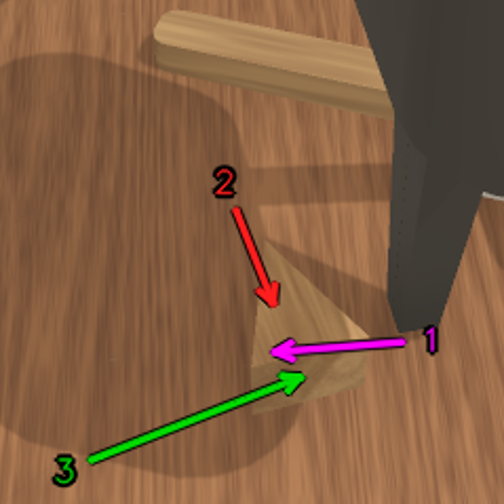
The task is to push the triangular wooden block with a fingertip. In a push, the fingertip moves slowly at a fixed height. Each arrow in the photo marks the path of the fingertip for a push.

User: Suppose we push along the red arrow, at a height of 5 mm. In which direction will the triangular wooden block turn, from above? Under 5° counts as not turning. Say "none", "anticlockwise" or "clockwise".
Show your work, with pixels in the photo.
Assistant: The push goes from [236, 210] to [273, 303].
In the photo, it goes mostly down.
The center of mass is at [294, 338]. Projected to the push's height, it's at [293, 352].
The push's line passes through the center of mass.
Pushing down, through the center of mass, slides it with almost no turn.
Answer: none
